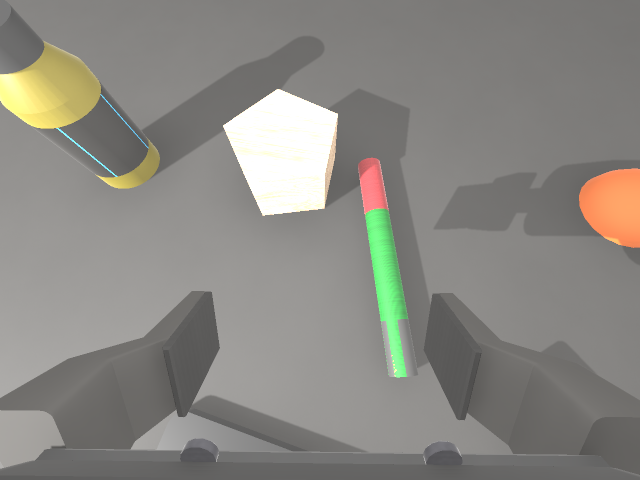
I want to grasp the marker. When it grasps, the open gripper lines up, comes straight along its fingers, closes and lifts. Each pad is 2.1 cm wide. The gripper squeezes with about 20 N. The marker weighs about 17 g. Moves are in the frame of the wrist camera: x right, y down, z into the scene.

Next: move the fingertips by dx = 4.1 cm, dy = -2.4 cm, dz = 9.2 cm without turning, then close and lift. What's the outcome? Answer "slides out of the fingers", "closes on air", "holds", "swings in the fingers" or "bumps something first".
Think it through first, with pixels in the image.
Open fingertips: [332, 242] and [435, 243]
Their height above the table: 1.0 cm
Way in: clear.
The fingers overlap it by 1.6 cm from their tips.
Width at the pads: 1.6 cm
Once gripped, the pads press on it about 5° from head-on.
Weight: about 17 g
Center of mass: [383, 255]
The pads can hold that.
Answer: holds
